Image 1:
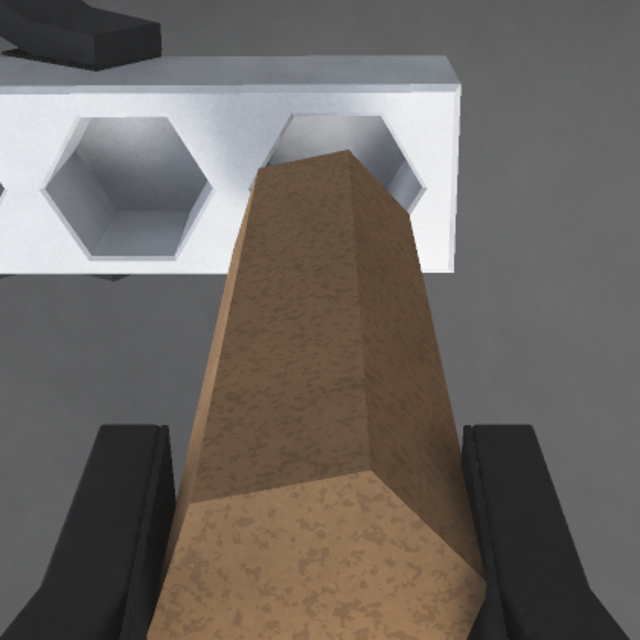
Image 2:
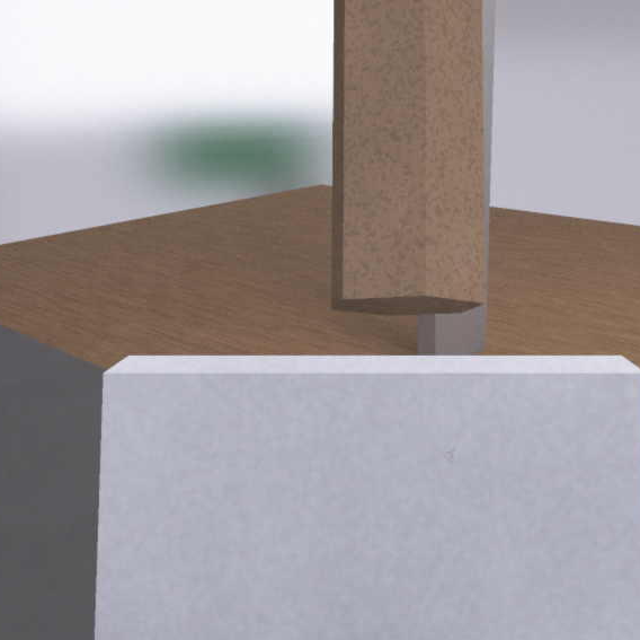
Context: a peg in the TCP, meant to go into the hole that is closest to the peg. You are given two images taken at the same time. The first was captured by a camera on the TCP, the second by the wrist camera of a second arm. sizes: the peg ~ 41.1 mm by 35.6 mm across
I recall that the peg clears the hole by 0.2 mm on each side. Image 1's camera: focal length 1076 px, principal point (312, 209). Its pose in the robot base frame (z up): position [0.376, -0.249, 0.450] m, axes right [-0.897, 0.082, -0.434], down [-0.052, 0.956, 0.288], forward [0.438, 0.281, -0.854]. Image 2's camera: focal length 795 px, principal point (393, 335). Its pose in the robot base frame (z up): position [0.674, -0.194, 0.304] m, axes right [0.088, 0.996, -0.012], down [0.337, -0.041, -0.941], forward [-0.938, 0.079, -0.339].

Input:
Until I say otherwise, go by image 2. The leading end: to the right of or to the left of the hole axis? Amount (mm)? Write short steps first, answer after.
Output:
Leading end at (405, 306), hole at (392, 389)
Gap along the axis ≈ 21.1 mm
Pushed straight in, it lands at (406, 389)
Its miss has a component of 14.0 px right
Scale that way ≈ 3.9 px/mm
Offset = 14.0 / 3.9 = 3.6 mm
Answer: 3.6 mm right
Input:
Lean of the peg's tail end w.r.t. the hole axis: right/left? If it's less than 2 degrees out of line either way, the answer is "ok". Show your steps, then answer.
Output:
Leading end at (405, 306)
50 mm back along its center line: (405, 116)
If it were straight, that would be at (405, 116)
The difference has a component of 0.0 px left
At about 3.82 px/mm, that's 0.0 / 3.82 = 0.0 mm
Its tail end leans asin(0.0 / 50) = 0° that way
Answer: ok
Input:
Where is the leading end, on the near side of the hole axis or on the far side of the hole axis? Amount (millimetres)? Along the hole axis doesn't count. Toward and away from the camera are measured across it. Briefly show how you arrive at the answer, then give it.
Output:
Image 2: leading end at (405, 306), hole at (392, 389)
Image 1: leading end at (320, 232), hole at (337, 188)
Let g be the gap along the axis, d the offset away from image 2's camera, and s the offset to the right in image 2
s ≈ 3.6 mm
In image 2 it looks 21.1 mm out along the axis: 1.0 g - 0.02 d = 21.1
In image 1 it looks -4.2 mm across the axis (right is positive): 1.0 d - 0.04 s = -4.2
Solving: g = 21.0 mm, d = -4.1 mm
Answer: 4.1 mm to the near side
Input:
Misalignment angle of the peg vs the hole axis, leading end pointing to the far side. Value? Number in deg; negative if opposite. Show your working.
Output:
Leading end at (405, 306)
50 mm back along its center line: (405, 116)
If it were straight, that would be at (405, 116)
The difference has a component of 0.0 px to the far side
At about 1.4 px/mm, that's 0.0 / 1.4 = 0.0 mm
Its tail end leans asin(0.0 / 50) = 0° that way
Answer: 0
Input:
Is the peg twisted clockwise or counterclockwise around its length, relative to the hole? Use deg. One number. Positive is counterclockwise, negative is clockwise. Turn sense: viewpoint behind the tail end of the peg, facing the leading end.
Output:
12
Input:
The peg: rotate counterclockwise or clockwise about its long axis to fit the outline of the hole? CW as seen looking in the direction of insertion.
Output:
Clockwise
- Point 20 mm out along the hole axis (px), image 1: (338, 215)
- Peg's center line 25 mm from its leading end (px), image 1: (319, 274)
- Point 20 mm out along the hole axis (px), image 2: (392, 312)
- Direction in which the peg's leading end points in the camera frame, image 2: [0.00, 1.00, -0.09]
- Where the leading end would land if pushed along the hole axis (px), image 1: (320, 202)
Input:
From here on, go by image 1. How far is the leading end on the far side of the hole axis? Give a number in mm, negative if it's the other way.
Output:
3.5
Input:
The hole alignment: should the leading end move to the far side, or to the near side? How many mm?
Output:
3.5 mm to the near side
